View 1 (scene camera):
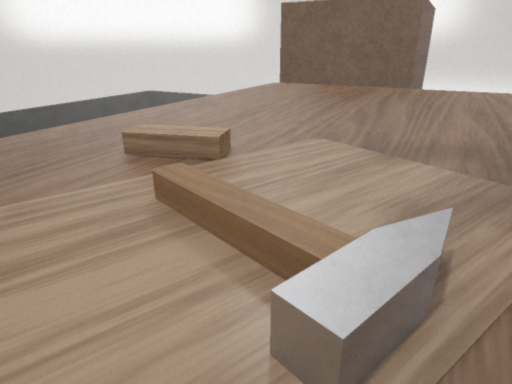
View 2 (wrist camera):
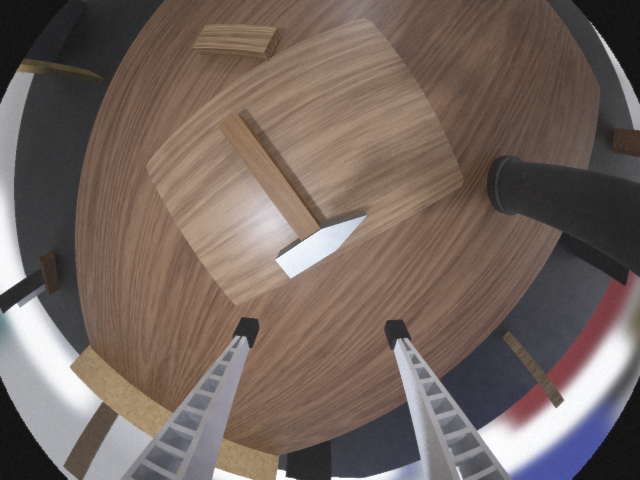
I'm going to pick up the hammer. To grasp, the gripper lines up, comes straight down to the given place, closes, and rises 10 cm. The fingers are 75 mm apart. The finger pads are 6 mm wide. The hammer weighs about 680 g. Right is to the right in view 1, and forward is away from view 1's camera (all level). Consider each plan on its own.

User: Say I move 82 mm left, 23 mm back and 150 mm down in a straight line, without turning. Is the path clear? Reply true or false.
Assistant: false

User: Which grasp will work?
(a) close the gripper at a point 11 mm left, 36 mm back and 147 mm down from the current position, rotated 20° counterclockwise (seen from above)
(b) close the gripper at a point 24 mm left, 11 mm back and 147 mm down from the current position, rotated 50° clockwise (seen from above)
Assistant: (b)
